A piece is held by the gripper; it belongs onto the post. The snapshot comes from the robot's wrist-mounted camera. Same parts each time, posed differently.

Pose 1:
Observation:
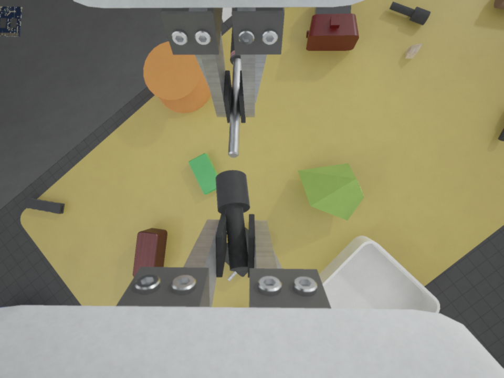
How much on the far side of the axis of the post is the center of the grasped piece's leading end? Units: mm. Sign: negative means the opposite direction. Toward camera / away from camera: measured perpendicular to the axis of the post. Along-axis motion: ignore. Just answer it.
-1
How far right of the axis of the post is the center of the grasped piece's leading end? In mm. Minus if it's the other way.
-1
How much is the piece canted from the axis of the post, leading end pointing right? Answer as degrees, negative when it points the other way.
-7.2
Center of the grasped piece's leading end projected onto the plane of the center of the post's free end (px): (232, 154)
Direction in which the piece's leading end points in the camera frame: [-0.12, -0.89, 0.44]

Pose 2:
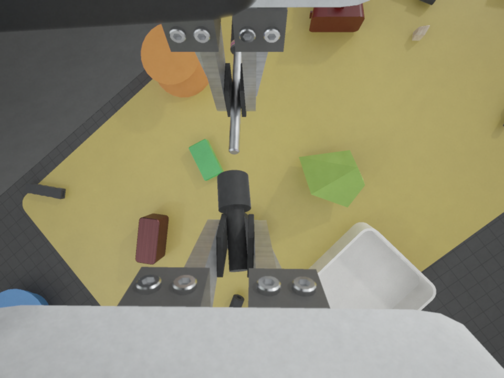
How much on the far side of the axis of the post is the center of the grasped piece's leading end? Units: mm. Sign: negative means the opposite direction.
-1
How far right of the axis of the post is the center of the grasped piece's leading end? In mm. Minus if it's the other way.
0
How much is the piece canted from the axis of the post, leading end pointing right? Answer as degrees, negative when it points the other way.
-5.7
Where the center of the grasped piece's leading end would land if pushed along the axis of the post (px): (233, 151)
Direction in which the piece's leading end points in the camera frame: [-0.09, -0.92, 0.38]

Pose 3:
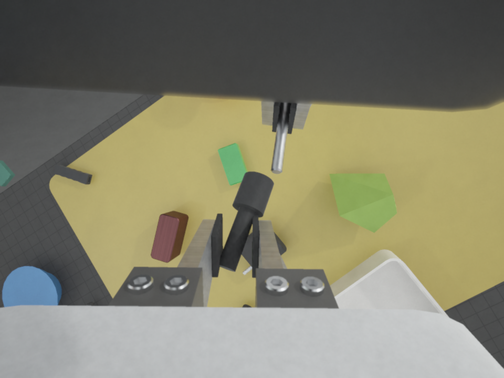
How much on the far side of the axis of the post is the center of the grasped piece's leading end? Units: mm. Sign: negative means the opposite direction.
3
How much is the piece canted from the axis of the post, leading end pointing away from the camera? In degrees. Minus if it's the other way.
0.2
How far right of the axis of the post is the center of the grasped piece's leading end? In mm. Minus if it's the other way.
-7
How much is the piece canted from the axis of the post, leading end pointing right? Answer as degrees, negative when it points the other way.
10.4
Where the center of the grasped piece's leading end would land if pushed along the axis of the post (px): (260, 173)
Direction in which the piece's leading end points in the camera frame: [0.32, -0.87, 0.38]

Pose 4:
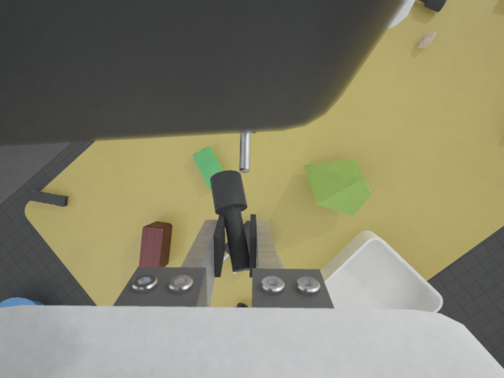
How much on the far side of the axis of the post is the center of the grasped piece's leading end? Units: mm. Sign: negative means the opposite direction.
-2
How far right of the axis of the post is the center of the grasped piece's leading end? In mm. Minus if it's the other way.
-8
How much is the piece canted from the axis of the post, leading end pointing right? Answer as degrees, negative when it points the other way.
-12.1
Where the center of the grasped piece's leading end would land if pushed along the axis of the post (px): (225, 169)
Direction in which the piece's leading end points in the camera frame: [-0.20, -0.91, 0.37]

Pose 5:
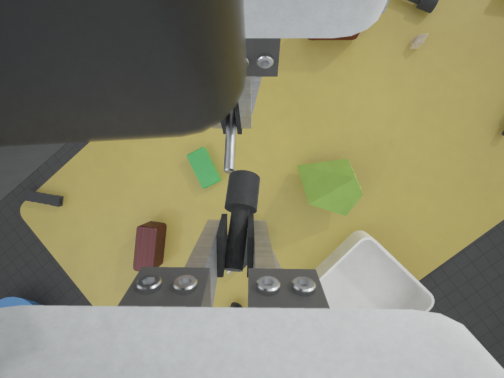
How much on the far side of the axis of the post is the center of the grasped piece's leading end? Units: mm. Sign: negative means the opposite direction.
-4
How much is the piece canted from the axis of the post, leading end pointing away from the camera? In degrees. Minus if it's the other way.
1.4
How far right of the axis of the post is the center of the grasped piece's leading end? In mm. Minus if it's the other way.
7
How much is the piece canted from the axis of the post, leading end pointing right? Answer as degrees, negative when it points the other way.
5.1
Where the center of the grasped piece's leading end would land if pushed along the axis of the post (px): (244, 169)
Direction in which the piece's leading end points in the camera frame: [0.10, -0.90, 0.42]

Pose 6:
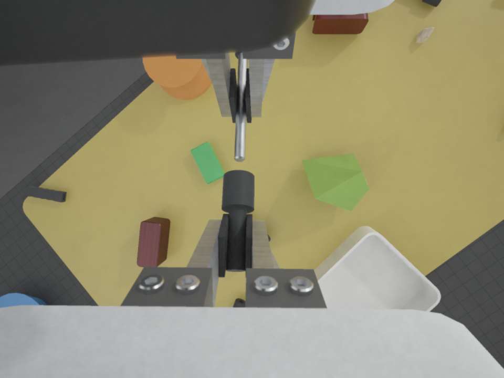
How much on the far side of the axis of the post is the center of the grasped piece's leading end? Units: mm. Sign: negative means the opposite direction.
0
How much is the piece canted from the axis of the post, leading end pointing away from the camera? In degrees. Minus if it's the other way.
0.0
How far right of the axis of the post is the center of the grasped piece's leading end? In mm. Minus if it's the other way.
0
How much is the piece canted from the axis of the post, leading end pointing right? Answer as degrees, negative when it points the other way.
0.0
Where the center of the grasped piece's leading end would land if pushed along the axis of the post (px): (239, 160)
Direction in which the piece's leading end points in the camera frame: [0.01, -0.92, 0.39]

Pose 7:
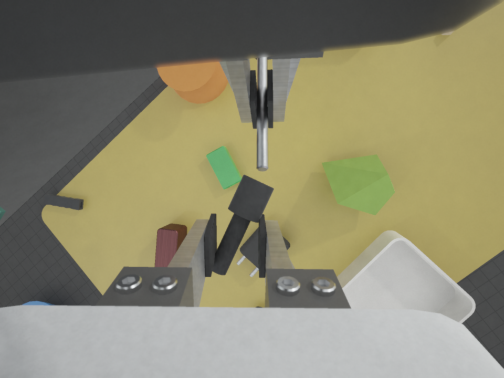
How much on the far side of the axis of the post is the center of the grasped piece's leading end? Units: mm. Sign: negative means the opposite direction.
0
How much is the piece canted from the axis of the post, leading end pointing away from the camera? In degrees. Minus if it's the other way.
-23.2
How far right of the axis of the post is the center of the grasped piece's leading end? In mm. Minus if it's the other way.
-1
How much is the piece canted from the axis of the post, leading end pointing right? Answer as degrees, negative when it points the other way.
24.8
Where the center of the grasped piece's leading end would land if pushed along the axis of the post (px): (259, 169)
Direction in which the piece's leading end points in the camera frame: [0.42, -0.91, -0.01]

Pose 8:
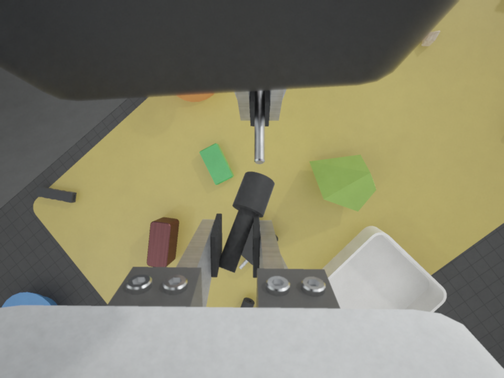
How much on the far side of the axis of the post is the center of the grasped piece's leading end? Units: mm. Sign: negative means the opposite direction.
-6
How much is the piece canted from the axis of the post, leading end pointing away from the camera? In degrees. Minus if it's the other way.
-3.7
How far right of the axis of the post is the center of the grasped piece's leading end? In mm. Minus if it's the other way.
0
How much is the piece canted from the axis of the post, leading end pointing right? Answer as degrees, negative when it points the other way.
19.2
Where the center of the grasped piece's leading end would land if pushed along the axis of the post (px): (260, 155)
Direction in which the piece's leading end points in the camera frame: [0.34, -0.89, 0.31]
